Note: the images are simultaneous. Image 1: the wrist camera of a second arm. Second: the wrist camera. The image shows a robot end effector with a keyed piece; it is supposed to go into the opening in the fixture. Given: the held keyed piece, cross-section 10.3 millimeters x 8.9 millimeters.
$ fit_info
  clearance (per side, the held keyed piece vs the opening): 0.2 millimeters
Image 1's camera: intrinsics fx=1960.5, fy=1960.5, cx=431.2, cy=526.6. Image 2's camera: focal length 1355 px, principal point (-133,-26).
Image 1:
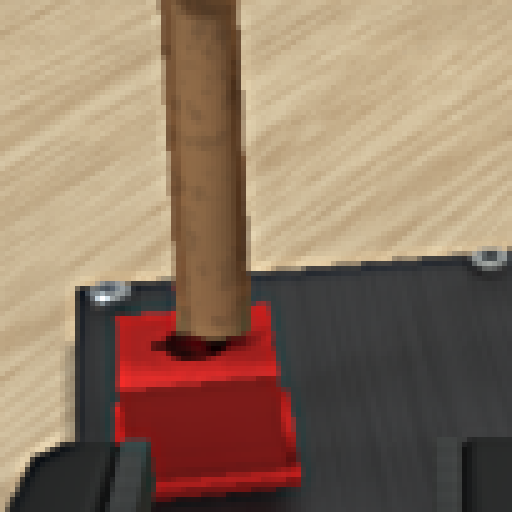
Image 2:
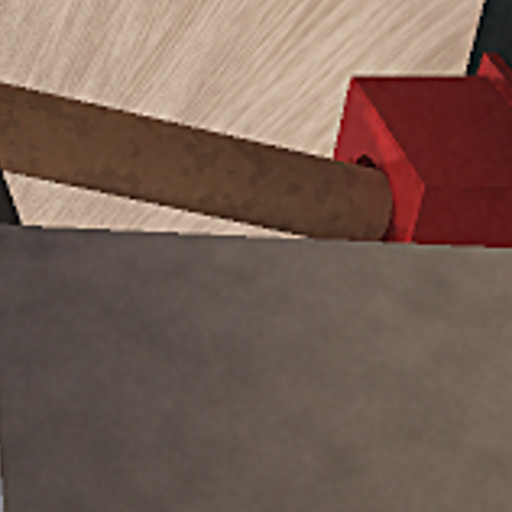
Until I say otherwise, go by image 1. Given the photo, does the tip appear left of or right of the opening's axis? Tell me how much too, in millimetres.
right, 3.5 mm
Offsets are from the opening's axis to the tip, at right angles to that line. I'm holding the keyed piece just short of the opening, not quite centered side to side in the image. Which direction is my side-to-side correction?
Leftward.
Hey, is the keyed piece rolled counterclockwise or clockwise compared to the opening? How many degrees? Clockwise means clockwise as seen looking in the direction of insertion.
0.0 deg
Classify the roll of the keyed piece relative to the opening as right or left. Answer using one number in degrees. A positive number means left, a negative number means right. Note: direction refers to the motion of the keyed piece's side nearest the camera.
0.0
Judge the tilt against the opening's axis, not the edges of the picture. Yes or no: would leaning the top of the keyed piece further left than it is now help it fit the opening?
yes
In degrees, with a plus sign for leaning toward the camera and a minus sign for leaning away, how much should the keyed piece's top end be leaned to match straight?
+16.1°
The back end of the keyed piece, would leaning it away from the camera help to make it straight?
No
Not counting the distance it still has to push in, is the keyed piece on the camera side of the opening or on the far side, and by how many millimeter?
On the far side, 0.9 mm.
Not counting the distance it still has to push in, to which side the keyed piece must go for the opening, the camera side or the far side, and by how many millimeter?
To the camera side, 0.9 mm.
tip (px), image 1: (219,329)
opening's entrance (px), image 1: (195,343)
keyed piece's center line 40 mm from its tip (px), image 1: (205,33)
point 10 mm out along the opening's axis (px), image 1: (189,280)
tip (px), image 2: (366,208)
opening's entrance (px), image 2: (366,196)
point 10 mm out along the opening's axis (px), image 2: (277,195)
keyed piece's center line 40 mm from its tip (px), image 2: (25,131)
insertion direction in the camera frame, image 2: [1.00, 0.01, 0.03]
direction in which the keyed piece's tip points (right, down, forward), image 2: [0.95, 0.23, 0.20]
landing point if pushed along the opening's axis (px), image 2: (379,208)
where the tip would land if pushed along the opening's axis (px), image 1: (220,337)
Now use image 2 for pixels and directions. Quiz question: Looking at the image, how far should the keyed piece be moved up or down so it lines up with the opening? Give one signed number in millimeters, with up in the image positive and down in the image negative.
+1.3 mm
